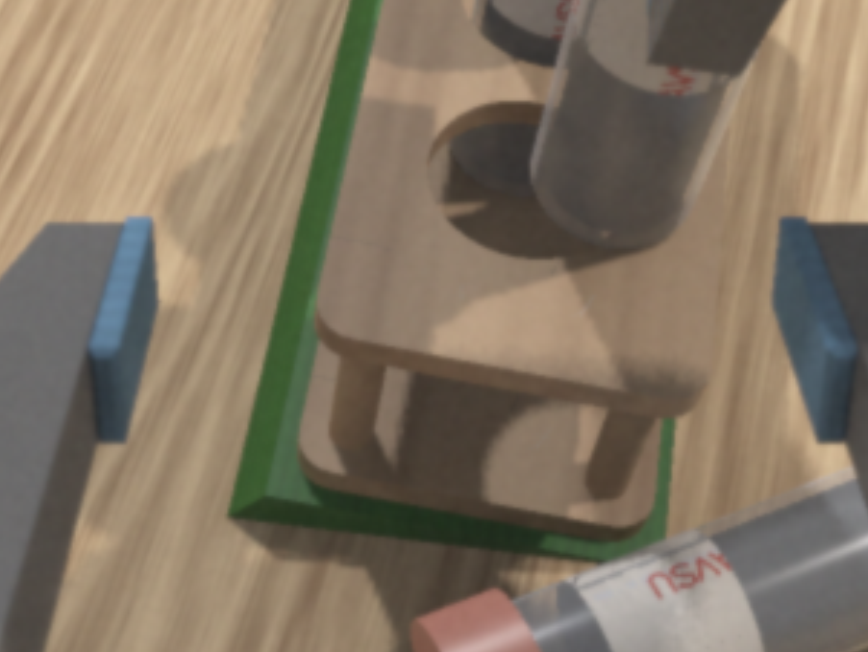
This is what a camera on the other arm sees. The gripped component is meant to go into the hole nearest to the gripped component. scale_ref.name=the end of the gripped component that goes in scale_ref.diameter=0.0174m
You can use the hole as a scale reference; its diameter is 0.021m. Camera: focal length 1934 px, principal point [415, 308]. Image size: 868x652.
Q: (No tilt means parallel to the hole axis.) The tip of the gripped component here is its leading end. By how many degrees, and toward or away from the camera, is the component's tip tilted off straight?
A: 7 degrees, away from the camera.

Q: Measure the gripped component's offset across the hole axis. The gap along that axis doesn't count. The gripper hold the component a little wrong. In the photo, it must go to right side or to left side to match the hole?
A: Left side
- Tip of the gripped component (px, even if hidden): [612, 180]
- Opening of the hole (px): [527, 177]
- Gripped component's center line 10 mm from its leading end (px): [630, 127]
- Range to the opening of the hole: 20.1 cm
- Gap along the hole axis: 1.1 mm
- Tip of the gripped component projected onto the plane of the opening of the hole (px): [610, 186]
